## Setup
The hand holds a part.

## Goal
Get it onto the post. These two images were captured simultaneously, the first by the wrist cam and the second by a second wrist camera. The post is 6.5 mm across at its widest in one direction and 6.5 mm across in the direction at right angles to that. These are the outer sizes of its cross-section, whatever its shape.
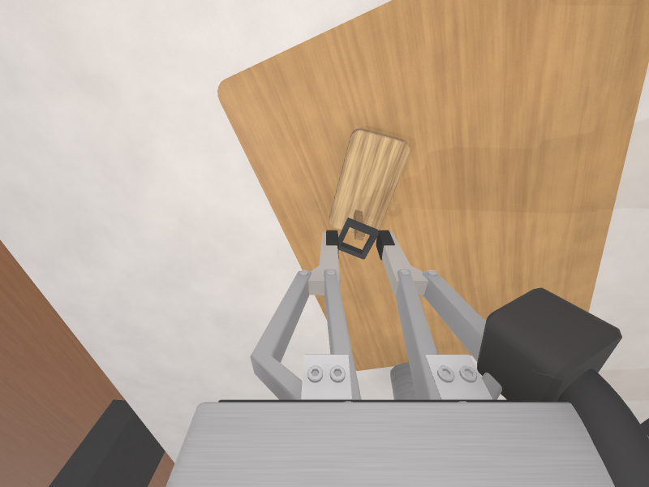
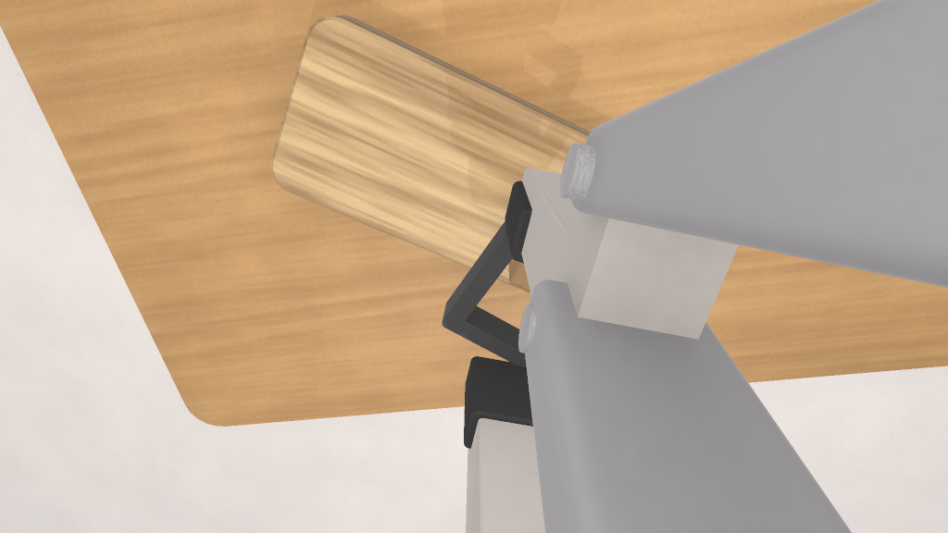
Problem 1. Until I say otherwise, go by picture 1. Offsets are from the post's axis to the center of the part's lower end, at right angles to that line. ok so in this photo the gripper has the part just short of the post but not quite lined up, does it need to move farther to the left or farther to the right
farther to the right
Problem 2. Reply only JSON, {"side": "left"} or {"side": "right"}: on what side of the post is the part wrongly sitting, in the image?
{"side": "left"}
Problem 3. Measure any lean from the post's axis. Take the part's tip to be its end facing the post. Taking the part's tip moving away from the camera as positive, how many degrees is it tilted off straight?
2°
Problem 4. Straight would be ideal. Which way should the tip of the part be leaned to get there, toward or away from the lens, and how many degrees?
Toward the lens, 2°
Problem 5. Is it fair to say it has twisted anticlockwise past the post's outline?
No
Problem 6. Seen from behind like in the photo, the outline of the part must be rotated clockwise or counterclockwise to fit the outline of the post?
counterclockwise
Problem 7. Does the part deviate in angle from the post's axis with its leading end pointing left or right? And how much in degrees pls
right, 4°
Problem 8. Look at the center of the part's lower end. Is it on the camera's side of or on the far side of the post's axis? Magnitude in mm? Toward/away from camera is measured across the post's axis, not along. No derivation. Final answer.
camera's side, 0.8 mm
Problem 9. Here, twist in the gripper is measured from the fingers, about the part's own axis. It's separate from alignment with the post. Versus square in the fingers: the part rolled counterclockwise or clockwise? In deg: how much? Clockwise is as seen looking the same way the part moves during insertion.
clockwise, 20°
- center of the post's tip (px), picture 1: [359, 236]
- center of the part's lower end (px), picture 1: [356, 236]
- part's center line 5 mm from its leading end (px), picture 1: [356, 239]
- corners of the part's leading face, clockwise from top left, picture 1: [347, 217], [378, 229], [364, 255], [335, 243]
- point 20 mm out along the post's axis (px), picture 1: [361, 251]
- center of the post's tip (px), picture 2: [531, 278]
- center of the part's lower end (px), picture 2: [525, 292]
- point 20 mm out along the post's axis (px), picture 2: [538, 333]
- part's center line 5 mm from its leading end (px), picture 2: [525, 306]
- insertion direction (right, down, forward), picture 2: [0.04, -0.45, 0.89]
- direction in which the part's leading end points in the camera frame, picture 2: [0.08, -0.51, 0.86]
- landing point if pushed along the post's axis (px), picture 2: [525, 289]
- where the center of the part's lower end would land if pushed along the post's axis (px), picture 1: [356, 235]
